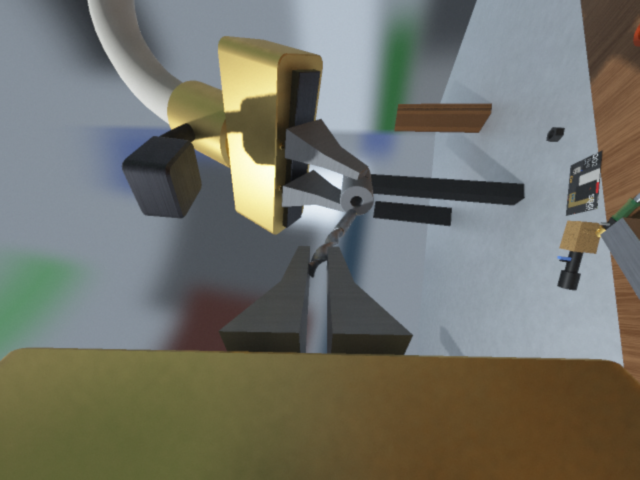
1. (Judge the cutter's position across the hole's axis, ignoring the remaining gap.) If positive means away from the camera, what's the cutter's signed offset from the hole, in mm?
+8.2 mm
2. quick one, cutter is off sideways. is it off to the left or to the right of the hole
to the left
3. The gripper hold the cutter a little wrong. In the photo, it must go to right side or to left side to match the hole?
Right side
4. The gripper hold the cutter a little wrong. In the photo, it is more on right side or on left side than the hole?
Left side
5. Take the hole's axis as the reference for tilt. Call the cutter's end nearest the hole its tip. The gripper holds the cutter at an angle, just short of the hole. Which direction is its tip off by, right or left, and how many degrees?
Right, 12.9 degrees
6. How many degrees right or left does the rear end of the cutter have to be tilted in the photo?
12.9° right.
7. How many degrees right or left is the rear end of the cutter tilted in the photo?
12.9° left.
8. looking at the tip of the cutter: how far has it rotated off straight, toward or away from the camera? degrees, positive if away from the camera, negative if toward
+11.5°
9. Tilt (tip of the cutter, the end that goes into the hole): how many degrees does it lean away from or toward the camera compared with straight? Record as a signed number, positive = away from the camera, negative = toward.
11.5°
